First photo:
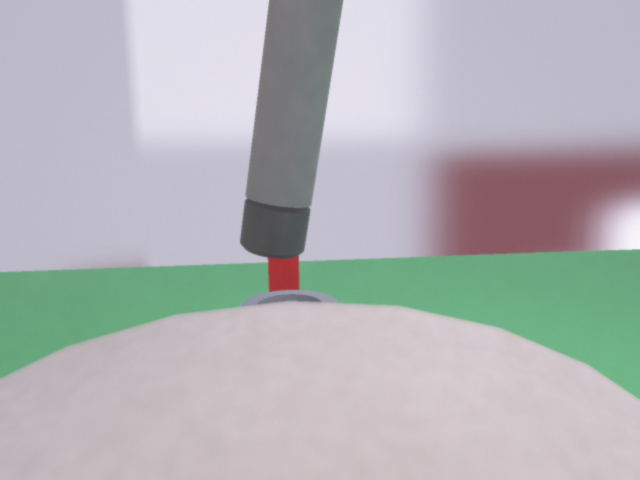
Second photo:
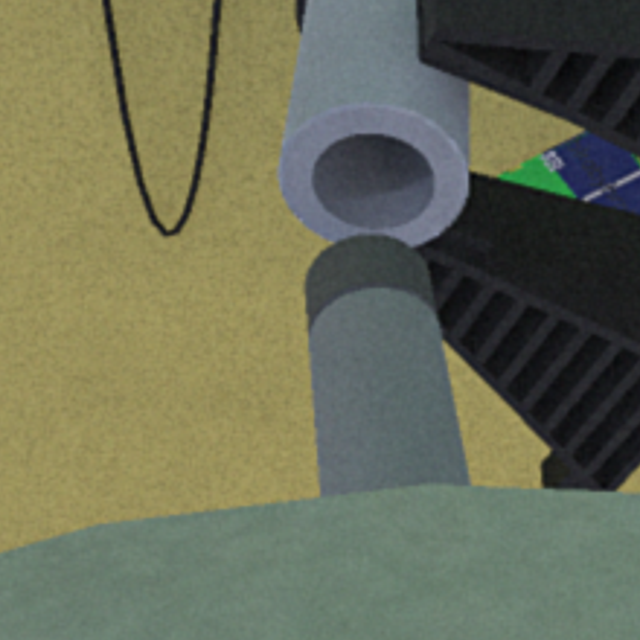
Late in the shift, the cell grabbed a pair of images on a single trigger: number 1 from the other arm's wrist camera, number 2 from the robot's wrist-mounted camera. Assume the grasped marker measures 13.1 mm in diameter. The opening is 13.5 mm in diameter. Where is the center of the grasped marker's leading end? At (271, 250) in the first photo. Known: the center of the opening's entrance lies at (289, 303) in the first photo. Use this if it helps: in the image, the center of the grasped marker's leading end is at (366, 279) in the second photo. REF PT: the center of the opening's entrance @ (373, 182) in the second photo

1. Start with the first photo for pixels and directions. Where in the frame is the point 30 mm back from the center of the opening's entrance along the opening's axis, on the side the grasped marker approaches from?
(285, 158)
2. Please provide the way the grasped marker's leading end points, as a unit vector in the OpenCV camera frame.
[-0.16, 0.96, 0.24]
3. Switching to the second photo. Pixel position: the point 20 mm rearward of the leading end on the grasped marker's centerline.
(384, 405)
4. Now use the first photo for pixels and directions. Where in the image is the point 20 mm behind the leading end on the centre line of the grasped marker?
(285, 150)
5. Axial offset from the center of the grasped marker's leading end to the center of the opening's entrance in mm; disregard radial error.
11.9 mm
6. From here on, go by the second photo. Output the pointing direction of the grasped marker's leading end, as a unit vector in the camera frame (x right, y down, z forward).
[-0.17, -0.59, 0.79]
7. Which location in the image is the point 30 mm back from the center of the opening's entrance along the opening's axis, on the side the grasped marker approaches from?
(355, 383)
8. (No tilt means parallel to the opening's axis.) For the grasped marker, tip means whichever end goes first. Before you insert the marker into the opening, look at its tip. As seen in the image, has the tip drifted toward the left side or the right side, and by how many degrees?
The left side, 8 degrees
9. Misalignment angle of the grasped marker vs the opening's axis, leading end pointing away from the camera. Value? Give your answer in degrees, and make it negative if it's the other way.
7
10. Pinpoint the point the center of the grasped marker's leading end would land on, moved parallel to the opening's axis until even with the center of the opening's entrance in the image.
(373, 207)
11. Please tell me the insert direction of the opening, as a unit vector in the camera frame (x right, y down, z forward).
[-0.02, -0.69, 0.73]
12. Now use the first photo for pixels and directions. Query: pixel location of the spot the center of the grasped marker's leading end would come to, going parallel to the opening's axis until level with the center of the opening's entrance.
(273, 306)
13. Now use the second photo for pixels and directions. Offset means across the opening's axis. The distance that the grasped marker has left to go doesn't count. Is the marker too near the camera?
No
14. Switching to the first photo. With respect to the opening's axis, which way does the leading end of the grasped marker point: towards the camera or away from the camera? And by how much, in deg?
5 degrees away
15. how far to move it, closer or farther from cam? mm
farther, 1.4 mm
